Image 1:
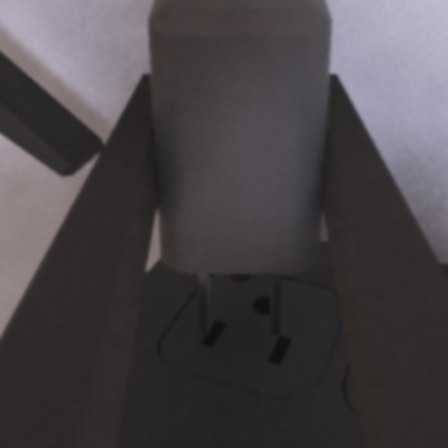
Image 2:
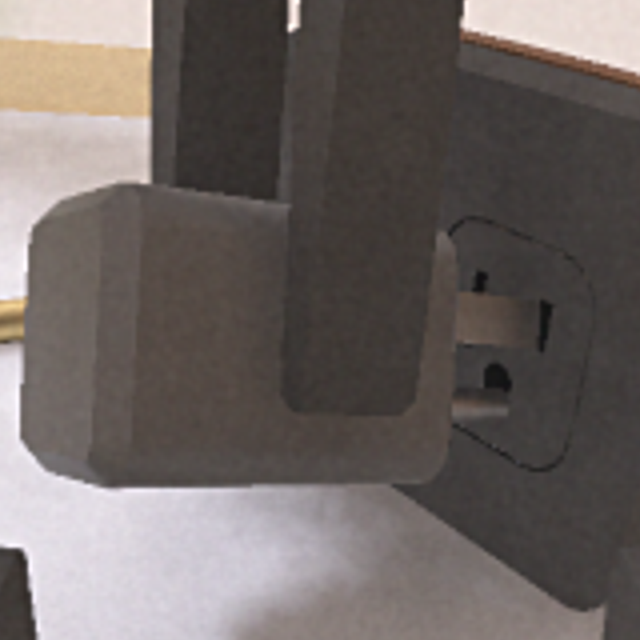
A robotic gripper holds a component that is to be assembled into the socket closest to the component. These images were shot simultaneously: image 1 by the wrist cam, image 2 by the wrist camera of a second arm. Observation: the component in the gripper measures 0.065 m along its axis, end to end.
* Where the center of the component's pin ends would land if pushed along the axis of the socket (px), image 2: (520, 358)

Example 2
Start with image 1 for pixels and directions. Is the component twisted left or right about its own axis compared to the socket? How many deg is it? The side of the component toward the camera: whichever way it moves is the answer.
21° right
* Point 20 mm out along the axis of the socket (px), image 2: (397, 367)
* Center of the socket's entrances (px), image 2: (503, 343)
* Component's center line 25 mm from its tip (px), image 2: (358, 352)

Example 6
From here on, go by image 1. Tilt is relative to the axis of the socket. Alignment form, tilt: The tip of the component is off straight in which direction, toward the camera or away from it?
The tip is off straight by 12° away from the camera.

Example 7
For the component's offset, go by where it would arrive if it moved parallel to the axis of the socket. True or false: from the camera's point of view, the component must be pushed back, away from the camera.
False
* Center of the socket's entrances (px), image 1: (256, 324)
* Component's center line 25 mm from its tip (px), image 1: (240, 189)
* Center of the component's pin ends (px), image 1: (240, 299)
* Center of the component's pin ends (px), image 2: (502, 362)
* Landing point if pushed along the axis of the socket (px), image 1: (240, 317)
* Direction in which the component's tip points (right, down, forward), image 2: [0.81, 0.03, 0.58]
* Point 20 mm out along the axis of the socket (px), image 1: (254, 223)

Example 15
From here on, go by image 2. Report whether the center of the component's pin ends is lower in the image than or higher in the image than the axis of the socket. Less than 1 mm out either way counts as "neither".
Lower

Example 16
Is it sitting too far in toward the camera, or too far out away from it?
Too far in toward the camera
